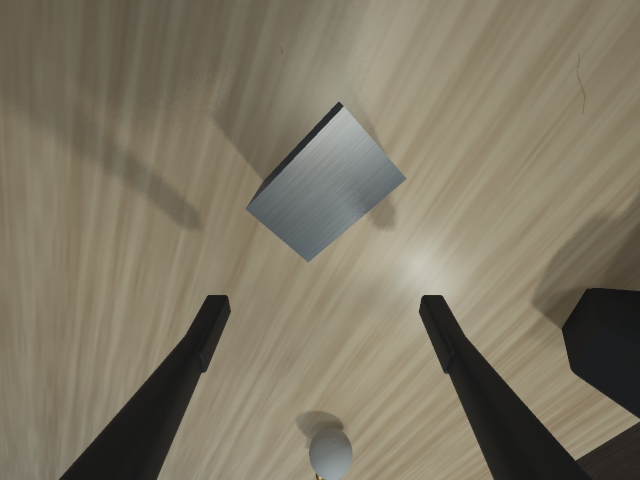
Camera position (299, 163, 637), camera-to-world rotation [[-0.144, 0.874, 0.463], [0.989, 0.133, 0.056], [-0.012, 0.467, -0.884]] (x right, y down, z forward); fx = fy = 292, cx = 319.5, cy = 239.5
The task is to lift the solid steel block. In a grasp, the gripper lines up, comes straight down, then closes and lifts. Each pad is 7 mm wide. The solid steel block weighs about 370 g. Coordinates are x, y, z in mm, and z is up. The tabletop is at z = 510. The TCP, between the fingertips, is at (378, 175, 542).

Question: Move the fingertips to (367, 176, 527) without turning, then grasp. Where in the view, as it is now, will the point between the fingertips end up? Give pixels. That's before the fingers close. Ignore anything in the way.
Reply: (330, 263)

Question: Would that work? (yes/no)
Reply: no
